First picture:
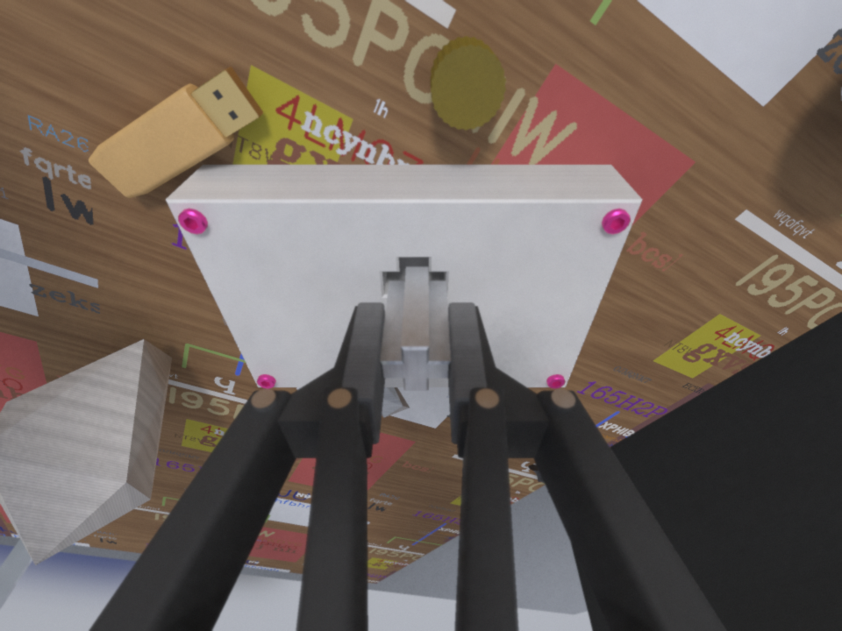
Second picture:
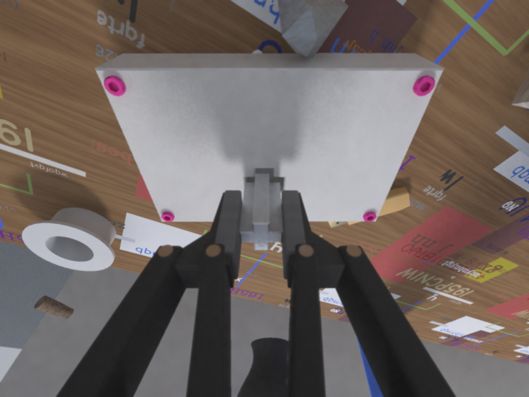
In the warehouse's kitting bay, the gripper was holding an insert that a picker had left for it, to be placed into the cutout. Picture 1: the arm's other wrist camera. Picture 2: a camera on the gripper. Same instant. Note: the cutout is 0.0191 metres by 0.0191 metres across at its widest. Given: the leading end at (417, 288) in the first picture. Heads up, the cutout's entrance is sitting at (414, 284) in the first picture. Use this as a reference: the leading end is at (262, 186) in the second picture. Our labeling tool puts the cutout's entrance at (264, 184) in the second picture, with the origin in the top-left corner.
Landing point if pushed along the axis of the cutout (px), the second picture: (262, 184)
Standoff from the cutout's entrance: 2 mm
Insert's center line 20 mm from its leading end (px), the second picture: (261, 216)
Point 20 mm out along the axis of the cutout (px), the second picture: (264, 214)

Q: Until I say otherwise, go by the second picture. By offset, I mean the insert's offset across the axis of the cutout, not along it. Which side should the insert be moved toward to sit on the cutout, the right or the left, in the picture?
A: right

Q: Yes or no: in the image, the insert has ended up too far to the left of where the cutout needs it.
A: Yes
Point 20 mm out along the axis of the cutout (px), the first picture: (412, 331)
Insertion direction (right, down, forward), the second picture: [0.00, -0.67, 0.74]
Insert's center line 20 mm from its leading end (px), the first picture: (416, 336)
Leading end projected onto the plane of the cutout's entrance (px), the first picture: (417, 285)

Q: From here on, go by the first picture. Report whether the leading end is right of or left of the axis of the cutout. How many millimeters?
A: 1 mm right

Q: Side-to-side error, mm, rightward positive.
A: 1 mm
